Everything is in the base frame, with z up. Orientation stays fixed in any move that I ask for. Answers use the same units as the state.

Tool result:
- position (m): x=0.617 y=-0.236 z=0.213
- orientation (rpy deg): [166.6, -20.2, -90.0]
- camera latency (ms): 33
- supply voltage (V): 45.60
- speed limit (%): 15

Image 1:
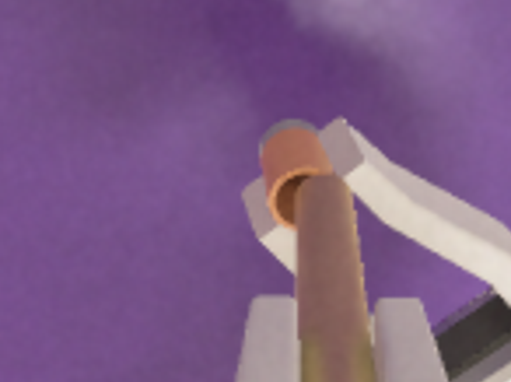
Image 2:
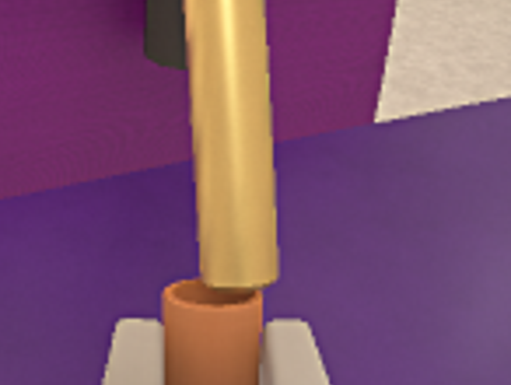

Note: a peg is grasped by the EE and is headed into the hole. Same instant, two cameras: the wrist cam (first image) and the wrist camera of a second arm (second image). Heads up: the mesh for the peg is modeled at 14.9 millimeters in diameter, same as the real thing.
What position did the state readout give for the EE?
x=0.617 y=-0.236 z=0.213
